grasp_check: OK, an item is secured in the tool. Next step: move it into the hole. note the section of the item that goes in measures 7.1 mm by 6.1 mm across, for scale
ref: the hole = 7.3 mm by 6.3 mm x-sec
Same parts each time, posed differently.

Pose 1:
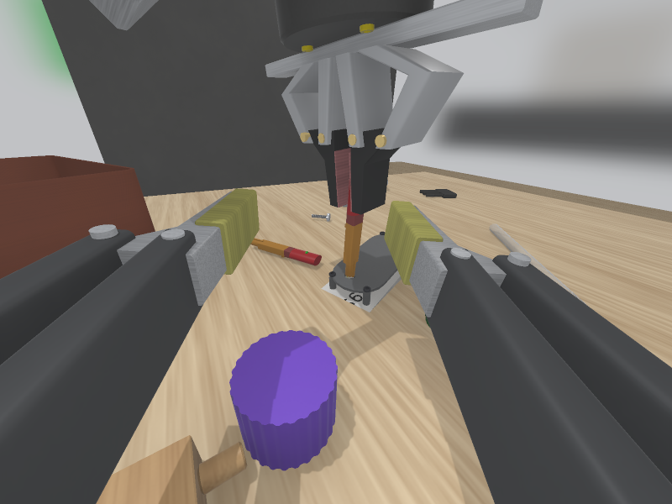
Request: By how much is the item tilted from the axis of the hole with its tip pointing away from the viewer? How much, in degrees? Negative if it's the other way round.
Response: 2.6

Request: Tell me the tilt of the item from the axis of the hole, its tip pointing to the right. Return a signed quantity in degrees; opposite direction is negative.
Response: -4.4

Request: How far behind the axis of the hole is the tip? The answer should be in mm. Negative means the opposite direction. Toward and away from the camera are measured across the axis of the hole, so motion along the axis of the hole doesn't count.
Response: 0.1

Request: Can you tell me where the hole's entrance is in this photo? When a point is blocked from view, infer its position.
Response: [349, 275]

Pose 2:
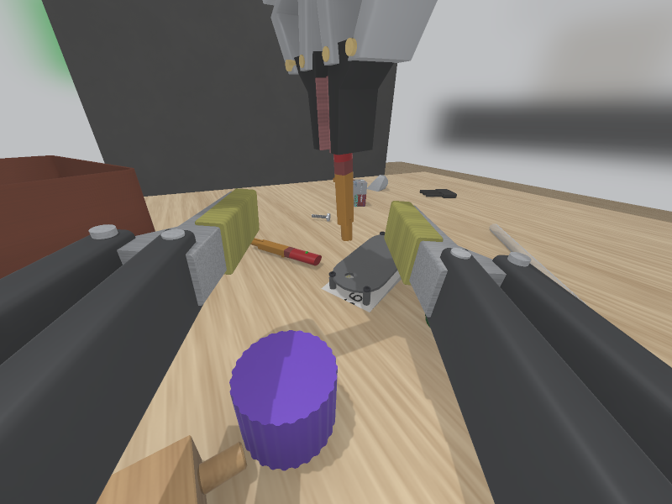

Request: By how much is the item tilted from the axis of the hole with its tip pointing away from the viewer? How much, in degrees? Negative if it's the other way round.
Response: 1.8

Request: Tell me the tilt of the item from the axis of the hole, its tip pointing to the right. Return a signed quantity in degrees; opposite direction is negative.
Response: 1.4

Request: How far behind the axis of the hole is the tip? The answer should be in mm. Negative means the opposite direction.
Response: -2.6

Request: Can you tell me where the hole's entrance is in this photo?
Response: [349, 275]

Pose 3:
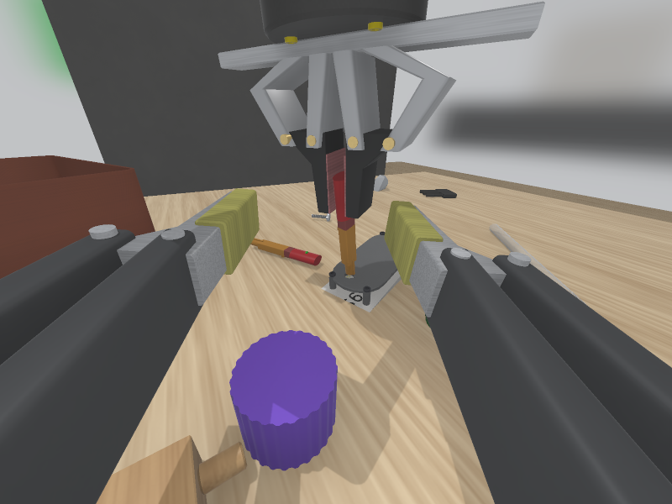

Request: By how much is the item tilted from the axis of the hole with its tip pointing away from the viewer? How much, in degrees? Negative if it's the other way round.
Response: 11.2

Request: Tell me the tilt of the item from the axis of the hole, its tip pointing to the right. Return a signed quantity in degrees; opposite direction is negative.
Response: 2.8

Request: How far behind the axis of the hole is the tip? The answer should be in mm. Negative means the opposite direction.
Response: 1.3

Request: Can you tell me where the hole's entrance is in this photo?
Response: [349, 275]

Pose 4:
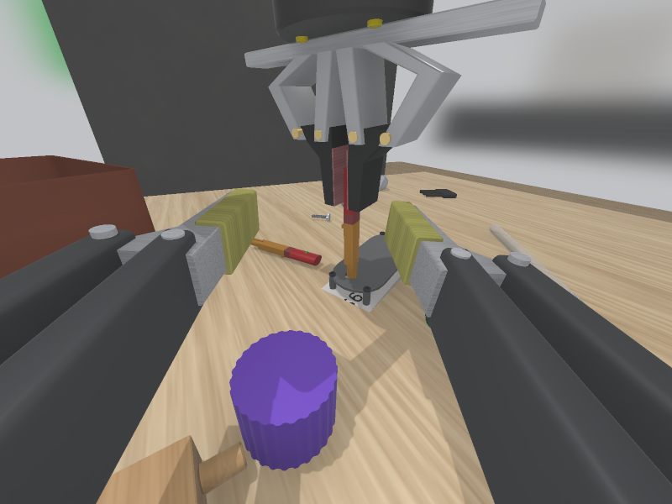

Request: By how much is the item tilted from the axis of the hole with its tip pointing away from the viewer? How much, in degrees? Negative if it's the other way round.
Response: 0.0

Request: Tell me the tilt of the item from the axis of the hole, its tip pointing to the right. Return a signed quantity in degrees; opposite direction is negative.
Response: 0.0

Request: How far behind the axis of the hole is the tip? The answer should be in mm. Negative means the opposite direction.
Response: -3.5

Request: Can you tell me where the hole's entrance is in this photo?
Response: [349, 275]

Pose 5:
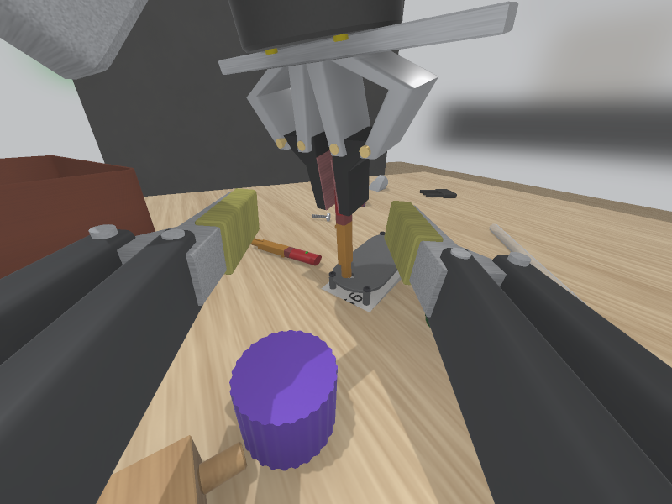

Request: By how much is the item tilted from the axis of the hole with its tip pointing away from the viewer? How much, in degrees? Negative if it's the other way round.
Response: 0.2

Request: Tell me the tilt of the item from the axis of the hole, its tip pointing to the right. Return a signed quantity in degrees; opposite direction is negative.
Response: 1.0

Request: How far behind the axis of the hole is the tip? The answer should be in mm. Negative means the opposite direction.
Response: -1.2

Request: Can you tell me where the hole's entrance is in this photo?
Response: [349, 275]

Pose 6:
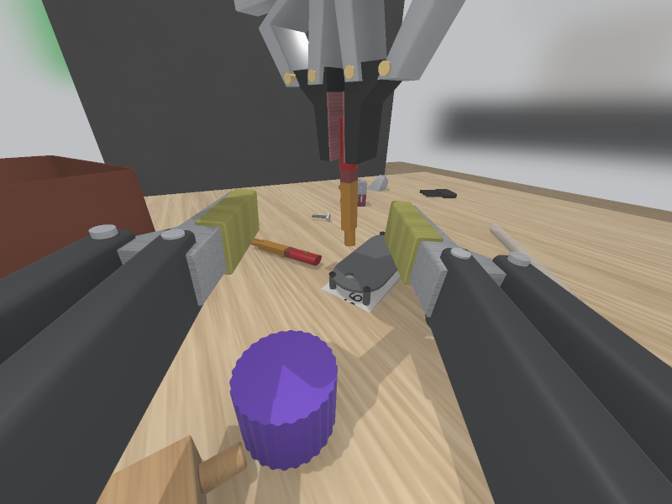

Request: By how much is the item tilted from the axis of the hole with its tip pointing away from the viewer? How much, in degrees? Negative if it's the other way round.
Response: 0.0

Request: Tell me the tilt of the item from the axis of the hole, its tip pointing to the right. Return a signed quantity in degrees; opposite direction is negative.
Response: 0.0

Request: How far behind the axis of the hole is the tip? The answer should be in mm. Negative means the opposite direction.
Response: 0.0

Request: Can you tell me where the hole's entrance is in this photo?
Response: [349, 275]
